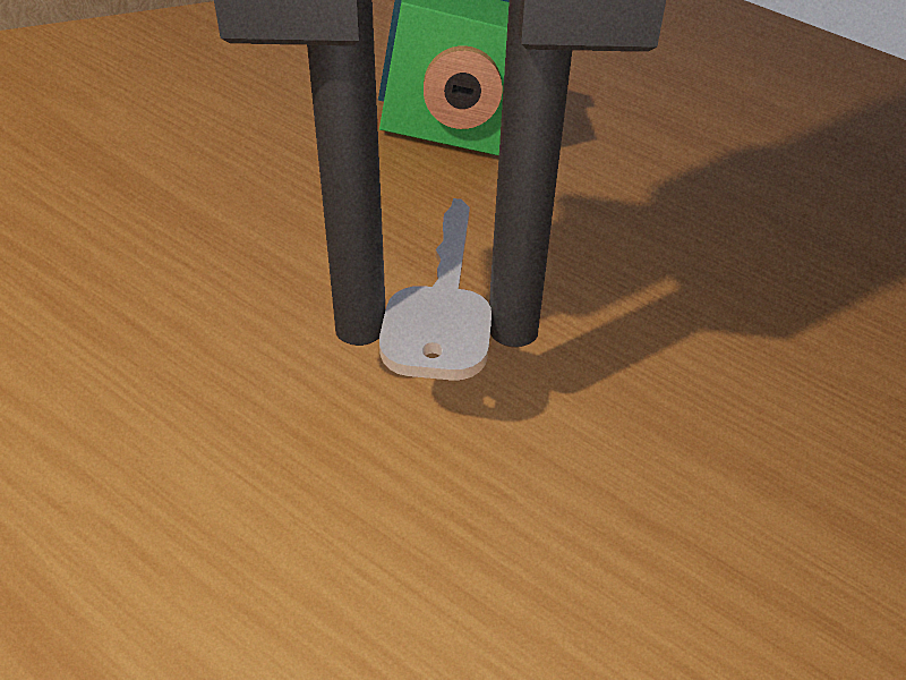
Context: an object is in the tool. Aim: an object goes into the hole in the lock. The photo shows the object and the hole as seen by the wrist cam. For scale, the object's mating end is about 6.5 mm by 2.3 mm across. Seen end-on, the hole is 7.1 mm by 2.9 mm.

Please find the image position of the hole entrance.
(462, 91)

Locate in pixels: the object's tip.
(457, 202)

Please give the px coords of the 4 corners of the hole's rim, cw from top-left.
(453, 84), (474, 89), (471, 97), (451, 93)

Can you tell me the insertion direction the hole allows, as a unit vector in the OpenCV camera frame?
[-0.01, -0.64, 0.77]

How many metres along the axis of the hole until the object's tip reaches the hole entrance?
0.0853 m

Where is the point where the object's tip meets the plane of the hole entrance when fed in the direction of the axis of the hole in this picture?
(454, 76)

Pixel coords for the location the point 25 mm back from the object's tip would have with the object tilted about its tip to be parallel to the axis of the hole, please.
(458, 260)

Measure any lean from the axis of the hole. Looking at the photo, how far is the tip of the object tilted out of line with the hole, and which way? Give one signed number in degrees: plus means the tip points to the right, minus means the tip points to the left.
7°

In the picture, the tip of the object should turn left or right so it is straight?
left

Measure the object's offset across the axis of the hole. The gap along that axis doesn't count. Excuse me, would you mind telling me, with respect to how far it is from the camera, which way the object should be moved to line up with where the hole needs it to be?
Farther from the camera

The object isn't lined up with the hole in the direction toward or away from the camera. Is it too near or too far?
Too near

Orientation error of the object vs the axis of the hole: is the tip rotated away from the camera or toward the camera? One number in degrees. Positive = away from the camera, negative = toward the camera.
-9

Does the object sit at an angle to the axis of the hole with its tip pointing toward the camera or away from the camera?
toward
